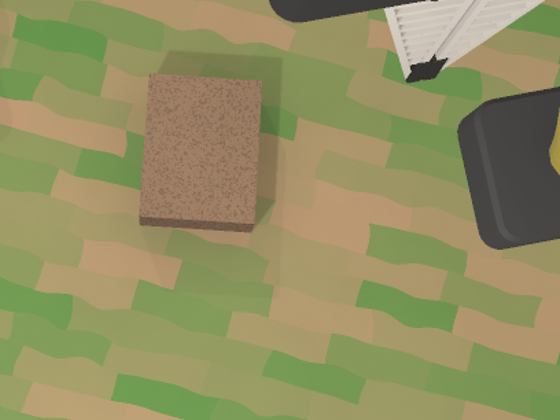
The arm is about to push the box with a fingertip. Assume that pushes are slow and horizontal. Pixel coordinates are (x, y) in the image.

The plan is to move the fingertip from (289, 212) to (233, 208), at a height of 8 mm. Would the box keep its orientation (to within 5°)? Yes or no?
No
